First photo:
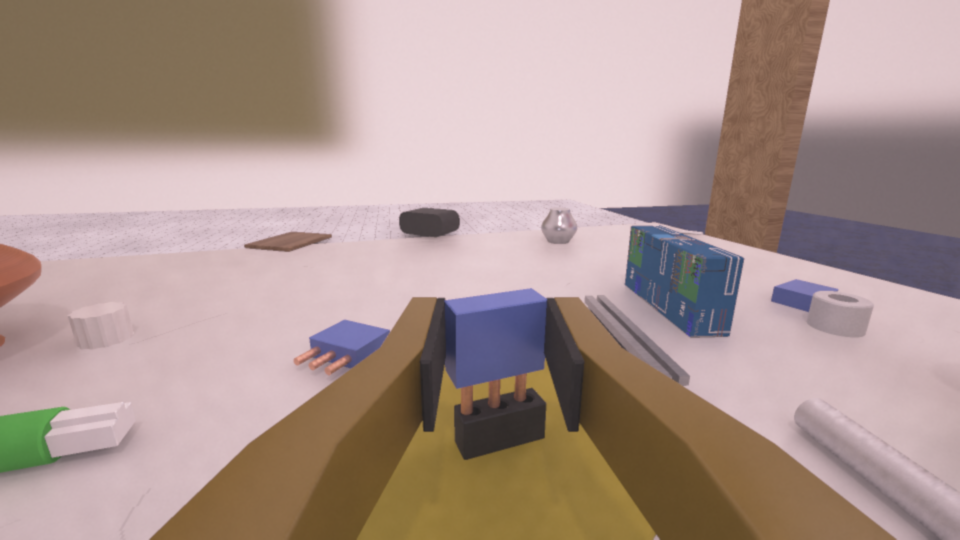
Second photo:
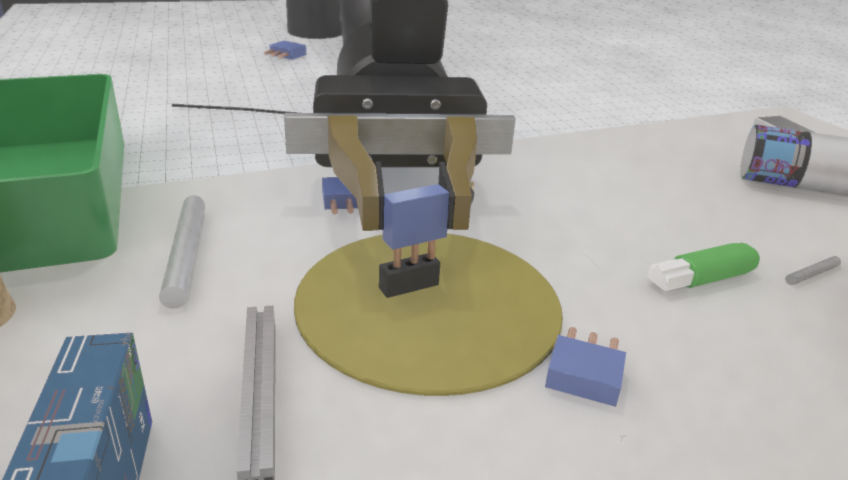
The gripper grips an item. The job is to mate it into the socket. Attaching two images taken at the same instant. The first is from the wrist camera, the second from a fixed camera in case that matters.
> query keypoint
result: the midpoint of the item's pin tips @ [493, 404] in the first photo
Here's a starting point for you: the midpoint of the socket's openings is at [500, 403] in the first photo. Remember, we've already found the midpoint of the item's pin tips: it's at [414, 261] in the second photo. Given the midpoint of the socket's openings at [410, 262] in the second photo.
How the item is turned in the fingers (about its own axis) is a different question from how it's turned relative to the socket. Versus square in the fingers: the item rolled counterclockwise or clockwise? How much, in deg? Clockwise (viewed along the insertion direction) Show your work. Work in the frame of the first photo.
Across its leading end, its midline runs from [461, 412] to [524, 396]
Square in the fingers, that would run from [459, 403] to [528, 404]
So it's rolled about 22° counterclockwise
Answer: Counterclockwise, 22 degrees
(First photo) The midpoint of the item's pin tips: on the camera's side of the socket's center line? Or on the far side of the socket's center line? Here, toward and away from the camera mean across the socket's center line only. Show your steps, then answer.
The first photo: leading end at [493, 404], socket at [500, 403]
The second photo: leading end at [414, 261], socket at [410, 262]
Let g be the gap along the axis, d the offset away from the first photo's camera, and s the offset to the right in the first photo
s ≈ -1.8 mm
In the first photo it looks -0.3 mm out along the axis: 0.82 g + 0.57 d + 0.01 s = -0.3
In the second photo it looks 0.6 mm out along the axis: 0.84 g - 0.54 d - 0.03 s = 0.6
Solving: g = 0.2 mm, d = -0.7 mm
Answer: Camera's side
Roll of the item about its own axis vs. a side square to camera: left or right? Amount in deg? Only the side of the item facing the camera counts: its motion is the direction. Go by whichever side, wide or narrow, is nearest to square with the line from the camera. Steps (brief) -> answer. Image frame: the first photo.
Across its leading end, its midline runs from [461, 412] to [524, 396]
Square to the camera, that would run from [459, 402] to [528, 405]
So it's rolled about 25° right
Answer: Right, 25 degrees
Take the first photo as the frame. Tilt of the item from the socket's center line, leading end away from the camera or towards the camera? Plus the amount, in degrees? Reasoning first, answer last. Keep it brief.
Leading end at [493, 404]
30 mm back along its center line: [496, 304]
If it were straight, that would be at [495, 302]
The difference has a component of 1.5 px towards the camera
At about 1.44 px/mm, that's 1.5 / 1.44 = 1.0 mm
Its upper end leans asin(1.0 / 30) = 2° that way, so its leading end points away from the camera
Answer: Away, 2 degrees
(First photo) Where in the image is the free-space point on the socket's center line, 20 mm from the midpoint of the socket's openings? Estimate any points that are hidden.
[501, 338]
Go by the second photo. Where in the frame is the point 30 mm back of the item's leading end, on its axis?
[416, 196]
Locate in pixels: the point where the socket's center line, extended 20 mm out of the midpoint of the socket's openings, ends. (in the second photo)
[412, 220]
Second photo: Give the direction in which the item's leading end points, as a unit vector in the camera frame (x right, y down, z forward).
[-0.03, 0.88, 0.47]
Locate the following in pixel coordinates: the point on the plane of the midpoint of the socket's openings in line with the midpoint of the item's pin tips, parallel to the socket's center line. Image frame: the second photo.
[414, 261]
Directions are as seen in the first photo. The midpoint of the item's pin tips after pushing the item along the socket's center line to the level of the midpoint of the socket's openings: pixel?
[493, 405]
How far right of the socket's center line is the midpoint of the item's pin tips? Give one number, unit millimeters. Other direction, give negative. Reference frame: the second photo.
1.8
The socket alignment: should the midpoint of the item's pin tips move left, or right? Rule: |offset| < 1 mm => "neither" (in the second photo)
Left
